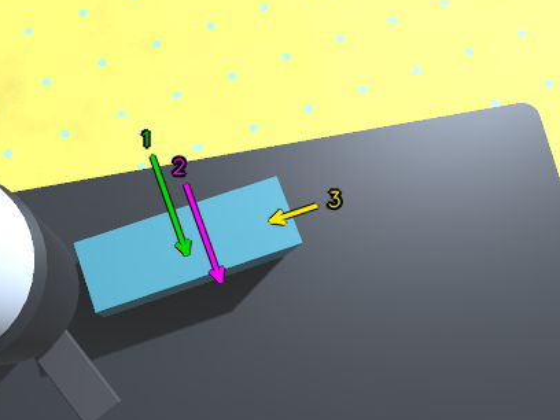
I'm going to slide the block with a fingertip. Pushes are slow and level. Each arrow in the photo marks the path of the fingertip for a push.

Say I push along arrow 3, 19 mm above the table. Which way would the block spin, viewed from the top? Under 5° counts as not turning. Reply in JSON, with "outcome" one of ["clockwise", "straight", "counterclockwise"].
{"outcome": "straight"}
